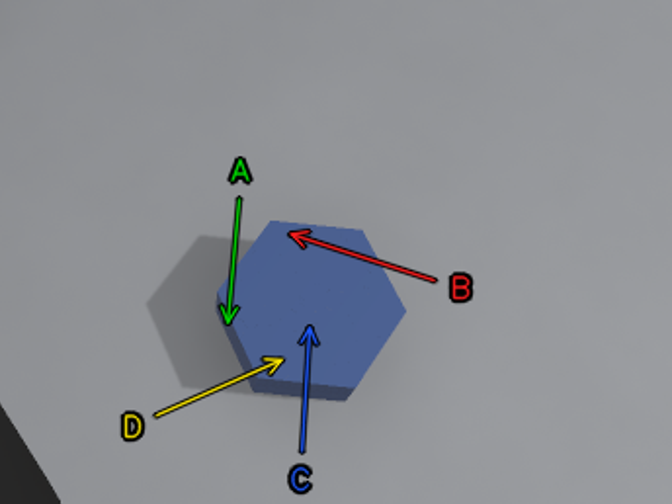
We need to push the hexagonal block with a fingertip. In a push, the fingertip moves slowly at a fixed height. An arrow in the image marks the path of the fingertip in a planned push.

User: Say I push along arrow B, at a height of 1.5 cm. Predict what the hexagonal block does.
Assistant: It slides, and turns counterclockwise by about 40° (seen from above).
